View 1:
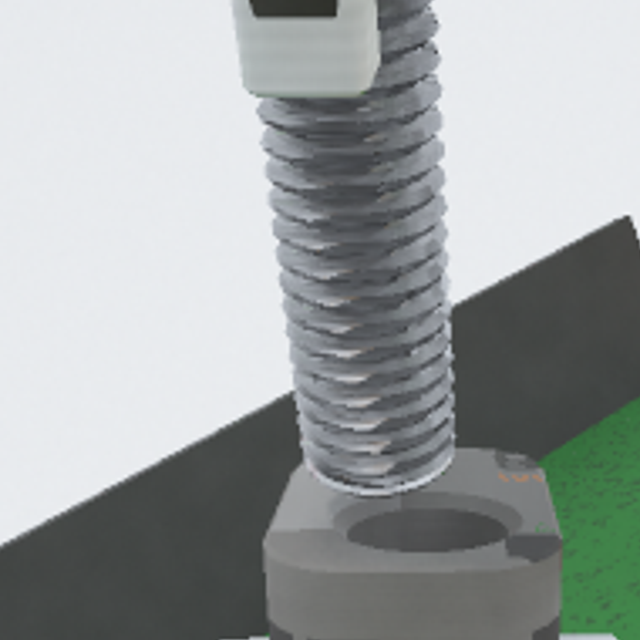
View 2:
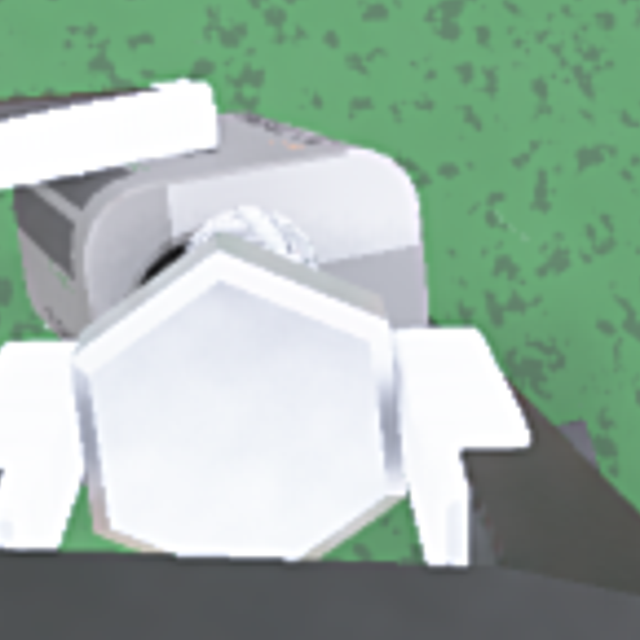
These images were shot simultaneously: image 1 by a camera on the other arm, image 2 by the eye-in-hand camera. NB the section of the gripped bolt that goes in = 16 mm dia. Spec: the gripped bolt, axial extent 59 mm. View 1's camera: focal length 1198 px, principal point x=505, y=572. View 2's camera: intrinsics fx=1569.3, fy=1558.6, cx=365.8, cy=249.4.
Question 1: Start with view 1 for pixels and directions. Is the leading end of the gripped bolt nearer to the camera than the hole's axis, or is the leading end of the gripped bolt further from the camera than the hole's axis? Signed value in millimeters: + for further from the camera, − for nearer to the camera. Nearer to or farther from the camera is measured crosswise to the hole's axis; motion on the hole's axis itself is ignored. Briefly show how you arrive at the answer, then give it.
View 1: tip at x=380, y=457, hole at x=427, y=520
View 2: tip at x=249, y=272, hole at x=206, y=310
Let g be the gap along the axis, d the offset away from view 1's camera, and s the offset to the right in view 1
s ≈ -4.7 mm
In view 1 it looks 6.5 mm out along the axis: 0.95 g + 0.32 d + 0.01 s = 6.5
In view 2 it looks -6.4 mm across the axis (down is positive): -0.75 d + 0.66 s = -6.4
Solving: g = 5.4 mm, d = 4.4 mm
So: 4.4
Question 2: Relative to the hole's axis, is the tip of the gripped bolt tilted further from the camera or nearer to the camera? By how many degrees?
19 degrees further
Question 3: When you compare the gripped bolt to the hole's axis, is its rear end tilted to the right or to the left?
left
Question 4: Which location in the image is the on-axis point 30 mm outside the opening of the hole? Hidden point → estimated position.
x=423, y=214
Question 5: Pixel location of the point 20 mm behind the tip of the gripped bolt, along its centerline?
x=365, y=278
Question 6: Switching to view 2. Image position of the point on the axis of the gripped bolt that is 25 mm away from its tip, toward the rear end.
x=246, y=326
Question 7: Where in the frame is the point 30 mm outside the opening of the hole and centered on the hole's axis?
x=291, y=374
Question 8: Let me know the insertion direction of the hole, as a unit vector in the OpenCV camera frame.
[-0.38, -0.18, 0.91]
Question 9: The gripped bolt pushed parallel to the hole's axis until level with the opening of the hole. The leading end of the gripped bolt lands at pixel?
x=235, y=263
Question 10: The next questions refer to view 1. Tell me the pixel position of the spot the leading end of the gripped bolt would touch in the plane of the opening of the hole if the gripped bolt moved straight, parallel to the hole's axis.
x=381, y=507
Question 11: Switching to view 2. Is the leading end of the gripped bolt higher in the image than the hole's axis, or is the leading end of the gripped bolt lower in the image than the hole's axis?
higher
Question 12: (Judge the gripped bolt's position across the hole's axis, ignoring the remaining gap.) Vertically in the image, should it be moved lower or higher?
Lower
